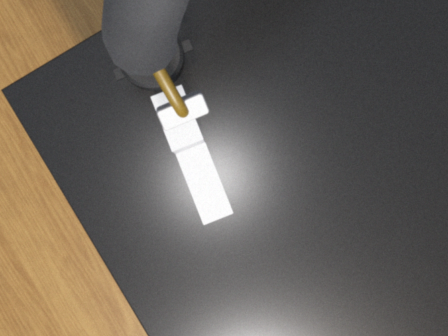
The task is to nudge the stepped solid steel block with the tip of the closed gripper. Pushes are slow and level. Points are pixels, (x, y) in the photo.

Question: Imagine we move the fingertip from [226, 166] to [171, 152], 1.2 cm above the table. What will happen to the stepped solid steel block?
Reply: It slides, and turns clockwise by about 30° (seen from above).
